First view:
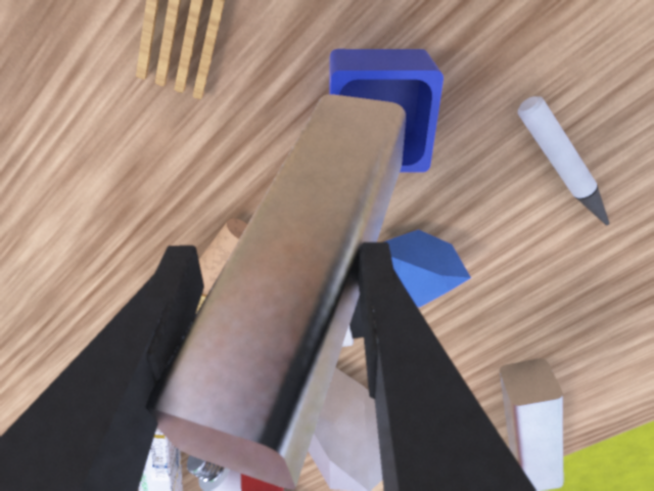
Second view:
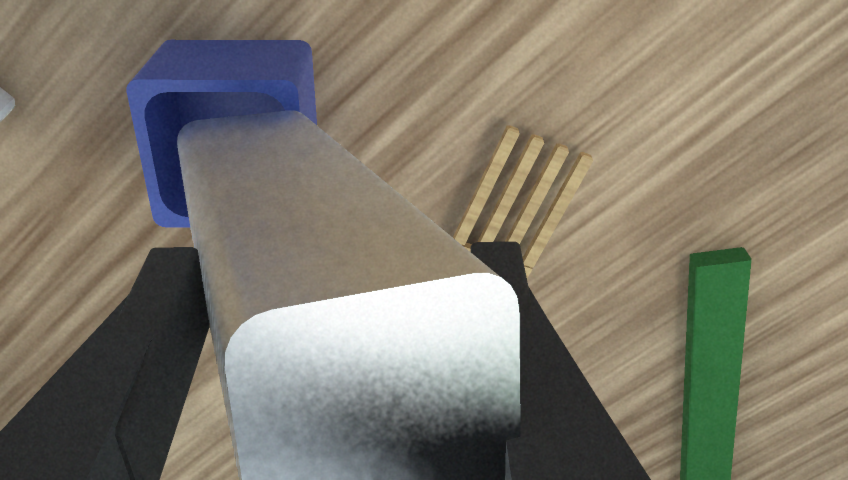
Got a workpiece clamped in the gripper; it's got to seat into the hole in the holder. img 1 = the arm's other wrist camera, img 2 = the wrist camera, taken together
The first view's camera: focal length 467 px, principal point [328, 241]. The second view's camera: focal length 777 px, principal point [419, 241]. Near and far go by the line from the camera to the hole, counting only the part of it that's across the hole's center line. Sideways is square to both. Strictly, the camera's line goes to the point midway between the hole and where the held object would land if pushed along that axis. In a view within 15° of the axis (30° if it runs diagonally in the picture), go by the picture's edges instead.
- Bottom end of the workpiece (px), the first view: [361, 136]
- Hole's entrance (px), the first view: [383, 125]
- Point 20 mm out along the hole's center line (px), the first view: [392, 158]
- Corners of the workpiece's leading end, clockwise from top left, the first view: [317, 92], [407, 104], [400, 176], [322, 163]
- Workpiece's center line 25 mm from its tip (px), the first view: [331, 204]
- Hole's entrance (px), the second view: [221, 157]
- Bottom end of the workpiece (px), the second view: [252, 180]
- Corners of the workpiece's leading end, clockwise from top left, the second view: [173, 122], [310, 108], [322, 232], [194, 252]
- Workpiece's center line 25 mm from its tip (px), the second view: [275, 222]
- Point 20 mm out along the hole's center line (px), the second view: [194, 216]
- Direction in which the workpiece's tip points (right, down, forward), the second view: [-0.32, -0.30, 0.90]
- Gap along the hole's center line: 7.9 mm
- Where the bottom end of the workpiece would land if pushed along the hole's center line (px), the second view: [260, 159]
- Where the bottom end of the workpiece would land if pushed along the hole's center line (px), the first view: [359, 124]
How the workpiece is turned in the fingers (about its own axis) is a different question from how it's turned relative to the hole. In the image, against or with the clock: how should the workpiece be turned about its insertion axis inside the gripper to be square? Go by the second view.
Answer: with the clock
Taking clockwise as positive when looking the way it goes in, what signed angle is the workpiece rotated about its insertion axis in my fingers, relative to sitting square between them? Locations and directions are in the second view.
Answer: -2°
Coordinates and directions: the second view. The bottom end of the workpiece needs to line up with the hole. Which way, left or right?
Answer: Left
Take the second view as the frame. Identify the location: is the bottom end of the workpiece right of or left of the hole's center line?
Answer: Right
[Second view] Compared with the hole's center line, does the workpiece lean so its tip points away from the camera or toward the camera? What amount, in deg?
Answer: Away, 20°
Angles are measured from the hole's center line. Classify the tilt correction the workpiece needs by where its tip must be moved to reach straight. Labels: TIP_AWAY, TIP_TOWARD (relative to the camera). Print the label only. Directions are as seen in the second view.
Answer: TIP_TOWARD
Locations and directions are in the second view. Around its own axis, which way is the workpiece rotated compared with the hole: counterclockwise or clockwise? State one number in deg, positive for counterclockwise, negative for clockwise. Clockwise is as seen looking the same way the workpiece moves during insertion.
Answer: 1
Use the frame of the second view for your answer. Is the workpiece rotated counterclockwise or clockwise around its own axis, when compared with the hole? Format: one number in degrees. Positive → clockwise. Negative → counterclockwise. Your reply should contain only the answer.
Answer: -1
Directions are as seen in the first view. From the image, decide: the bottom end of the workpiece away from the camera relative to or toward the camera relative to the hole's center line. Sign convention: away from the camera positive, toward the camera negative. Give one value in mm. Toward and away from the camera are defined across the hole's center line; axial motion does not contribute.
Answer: -1.9
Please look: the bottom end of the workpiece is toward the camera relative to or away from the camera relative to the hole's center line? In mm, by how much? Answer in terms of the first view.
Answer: Toward, 1.9 mm
